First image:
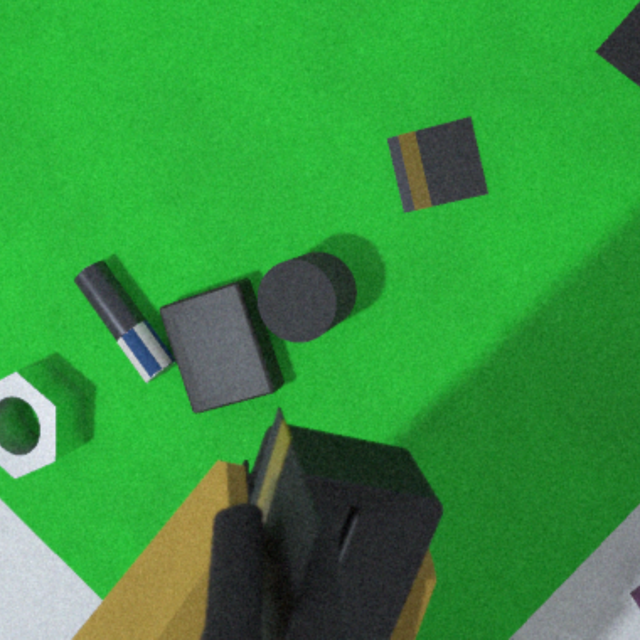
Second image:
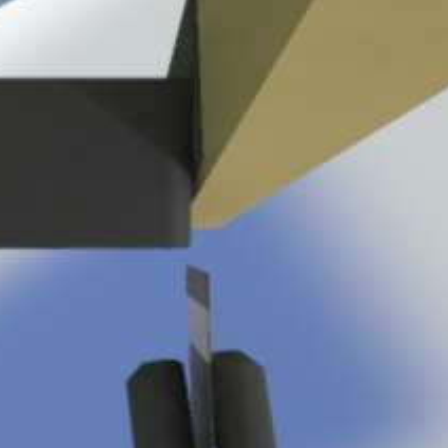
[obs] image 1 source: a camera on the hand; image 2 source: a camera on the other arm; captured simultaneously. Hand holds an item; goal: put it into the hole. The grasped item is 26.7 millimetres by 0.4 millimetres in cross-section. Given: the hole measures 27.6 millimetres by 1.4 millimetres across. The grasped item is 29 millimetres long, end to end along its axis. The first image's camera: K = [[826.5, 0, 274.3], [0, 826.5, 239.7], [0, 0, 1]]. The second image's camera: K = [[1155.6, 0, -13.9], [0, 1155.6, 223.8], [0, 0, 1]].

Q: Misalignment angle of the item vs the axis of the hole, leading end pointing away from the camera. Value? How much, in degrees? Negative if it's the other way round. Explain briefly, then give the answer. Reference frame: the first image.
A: If it were straight, the item would be seen about 35° from end-on
It's seen about 33° from end-on
Its tail end leans 35 - 33 = 2° closer to the camera, so its leading end points farther from the camera
=> 2

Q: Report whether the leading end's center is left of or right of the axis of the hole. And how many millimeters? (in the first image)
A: 6.4 mm left

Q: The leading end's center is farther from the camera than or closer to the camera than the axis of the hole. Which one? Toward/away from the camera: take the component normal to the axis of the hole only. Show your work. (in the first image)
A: The first image: leading end at (256, 486), hole at (328, 578)
The second image: leading end at (196, 268), hole at (51, 248)
Let g be the gap along the axis, d the offset away from the first image's camera, and s the offset to the right in the first image
s ≈ -6.4 mm
In the first image it looks -15.8 mm out along the axis: 0.67 g + 0.74 d + 0.02 s = -15.8
In the second image it looks 2.4 mm out along the axis: 1.0 g - 0.01 d = 2.4
Solving: g = 2.2 mm, d = -23.1 mm
=> Closer

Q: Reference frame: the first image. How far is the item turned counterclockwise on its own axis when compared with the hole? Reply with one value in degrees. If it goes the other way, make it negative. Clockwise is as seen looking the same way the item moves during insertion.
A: 2

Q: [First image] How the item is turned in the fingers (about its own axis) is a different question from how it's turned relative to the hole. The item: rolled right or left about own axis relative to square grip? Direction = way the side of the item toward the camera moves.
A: Right
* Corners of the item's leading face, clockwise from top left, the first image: (276, 411), (279, 411), (236, 557), (233, 557)
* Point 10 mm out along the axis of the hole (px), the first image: (343, 623)
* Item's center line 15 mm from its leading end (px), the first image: (270, 547)
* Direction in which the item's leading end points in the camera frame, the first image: [-0.15, -0.26, 0.95]
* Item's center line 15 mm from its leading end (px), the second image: (200, 389)
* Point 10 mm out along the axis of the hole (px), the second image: (51, 338)
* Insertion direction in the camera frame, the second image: [0.00, -1.00, 0.03]
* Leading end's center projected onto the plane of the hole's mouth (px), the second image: (196, 250)
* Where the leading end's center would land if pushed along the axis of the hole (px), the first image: (253, 477)

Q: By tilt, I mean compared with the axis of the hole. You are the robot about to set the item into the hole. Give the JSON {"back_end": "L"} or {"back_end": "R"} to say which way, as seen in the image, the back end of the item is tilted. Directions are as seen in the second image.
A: {"back_end": "R"}

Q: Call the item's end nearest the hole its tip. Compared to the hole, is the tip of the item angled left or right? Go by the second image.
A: Left.
